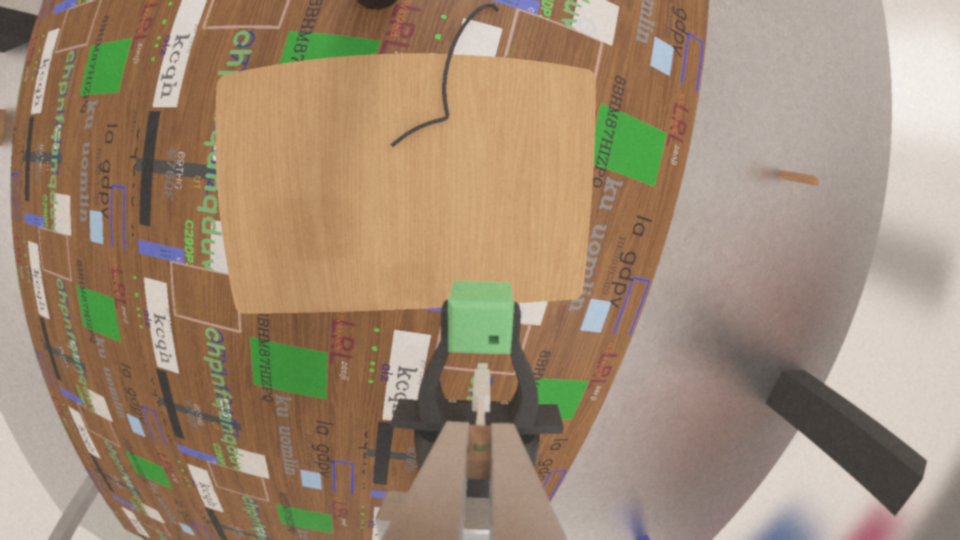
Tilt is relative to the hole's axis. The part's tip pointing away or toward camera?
away
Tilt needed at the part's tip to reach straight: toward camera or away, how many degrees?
Toward, 11°
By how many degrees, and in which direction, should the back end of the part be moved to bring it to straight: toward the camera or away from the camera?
11°, away from the camera
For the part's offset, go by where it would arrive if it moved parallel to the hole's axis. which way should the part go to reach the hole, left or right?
right
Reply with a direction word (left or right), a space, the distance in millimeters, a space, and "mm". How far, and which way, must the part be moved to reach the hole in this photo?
right 5.2 mm
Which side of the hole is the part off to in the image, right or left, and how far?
Left, 5.2 mm
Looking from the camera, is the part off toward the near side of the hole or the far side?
Far side
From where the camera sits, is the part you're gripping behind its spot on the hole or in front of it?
Behind
